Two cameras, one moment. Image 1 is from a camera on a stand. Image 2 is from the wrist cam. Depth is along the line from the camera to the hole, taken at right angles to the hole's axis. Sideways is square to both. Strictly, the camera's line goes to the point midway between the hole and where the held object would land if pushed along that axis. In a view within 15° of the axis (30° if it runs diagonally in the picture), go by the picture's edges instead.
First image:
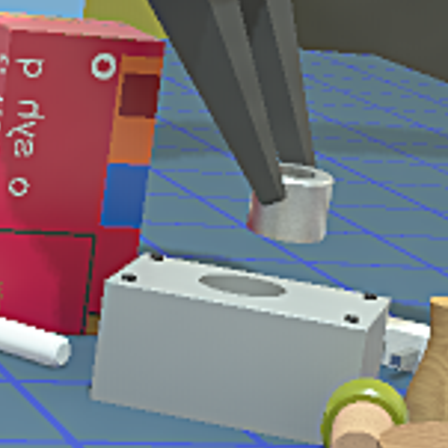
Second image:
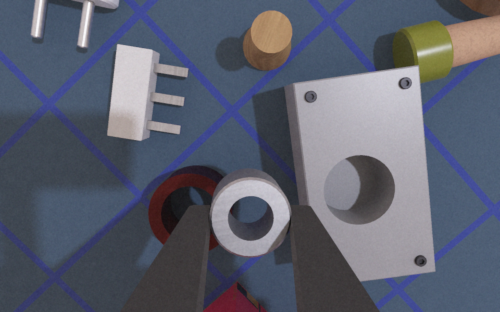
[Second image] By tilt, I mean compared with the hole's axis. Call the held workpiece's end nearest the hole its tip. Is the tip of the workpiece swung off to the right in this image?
No.
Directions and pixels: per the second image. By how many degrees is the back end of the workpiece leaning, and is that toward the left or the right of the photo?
3°, toward the right.
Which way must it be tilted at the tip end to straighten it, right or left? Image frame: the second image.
right
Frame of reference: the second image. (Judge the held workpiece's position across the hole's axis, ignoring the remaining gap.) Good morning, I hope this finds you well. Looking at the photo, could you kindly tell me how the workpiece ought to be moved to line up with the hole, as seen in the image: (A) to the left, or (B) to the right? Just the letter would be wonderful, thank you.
B
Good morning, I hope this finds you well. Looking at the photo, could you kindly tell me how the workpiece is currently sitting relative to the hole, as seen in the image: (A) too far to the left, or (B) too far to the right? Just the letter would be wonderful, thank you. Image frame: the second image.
A
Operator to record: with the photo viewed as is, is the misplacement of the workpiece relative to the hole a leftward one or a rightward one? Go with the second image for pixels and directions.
Leftward
